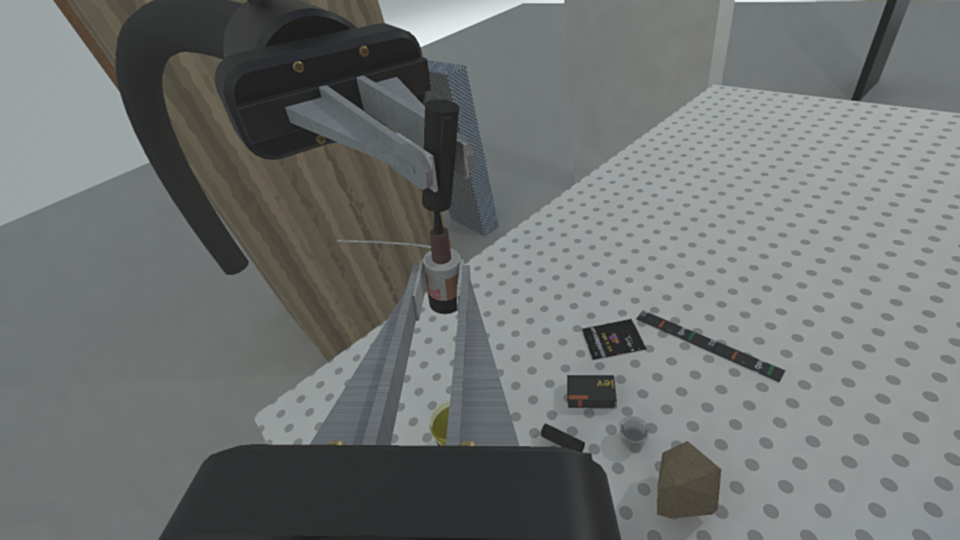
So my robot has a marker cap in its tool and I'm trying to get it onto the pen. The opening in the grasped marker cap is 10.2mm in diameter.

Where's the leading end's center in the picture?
(436, 204)
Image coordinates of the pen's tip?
(436, 212)
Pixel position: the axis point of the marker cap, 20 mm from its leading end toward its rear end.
(439, 159)
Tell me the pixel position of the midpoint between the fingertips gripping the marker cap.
(450, 168)
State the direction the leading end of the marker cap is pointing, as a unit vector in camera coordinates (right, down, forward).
[-0.11, 0.75, 0.65]
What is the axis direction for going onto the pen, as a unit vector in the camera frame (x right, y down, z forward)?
[0.02, 0.75, 0.66]
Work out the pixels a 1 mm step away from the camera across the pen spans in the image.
1.3
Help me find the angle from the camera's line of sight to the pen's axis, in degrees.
56
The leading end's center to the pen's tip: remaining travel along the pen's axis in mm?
5.1 mm
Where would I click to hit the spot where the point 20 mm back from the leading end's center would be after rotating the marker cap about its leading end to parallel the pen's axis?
(432, 159)
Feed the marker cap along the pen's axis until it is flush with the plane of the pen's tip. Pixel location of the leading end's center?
(437, 214)
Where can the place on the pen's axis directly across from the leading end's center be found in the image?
(435, 202)
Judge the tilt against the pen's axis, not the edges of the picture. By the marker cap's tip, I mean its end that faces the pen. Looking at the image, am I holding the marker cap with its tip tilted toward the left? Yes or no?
Yes
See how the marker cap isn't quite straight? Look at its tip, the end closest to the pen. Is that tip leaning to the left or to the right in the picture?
Left
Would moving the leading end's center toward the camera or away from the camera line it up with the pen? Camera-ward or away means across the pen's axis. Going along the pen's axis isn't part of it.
away
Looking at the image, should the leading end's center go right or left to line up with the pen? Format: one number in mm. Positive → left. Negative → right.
0.3
